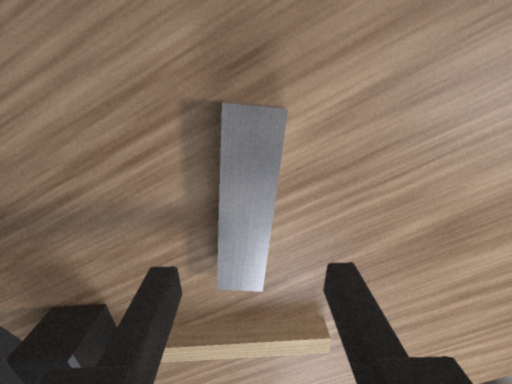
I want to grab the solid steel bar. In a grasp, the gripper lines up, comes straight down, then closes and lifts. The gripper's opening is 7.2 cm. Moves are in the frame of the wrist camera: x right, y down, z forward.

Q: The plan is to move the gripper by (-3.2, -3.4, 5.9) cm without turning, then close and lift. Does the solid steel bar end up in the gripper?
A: No.

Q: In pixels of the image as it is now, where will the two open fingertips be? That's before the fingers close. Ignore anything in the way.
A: (164, 205) and (259, 203)

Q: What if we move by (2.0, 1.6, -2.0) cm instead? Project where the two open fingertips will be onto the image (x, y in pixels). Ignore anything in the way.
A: (214, 337) and (387, 332)

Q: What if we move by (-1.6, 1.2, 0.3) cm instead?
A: (151, 303) and (292, 299)
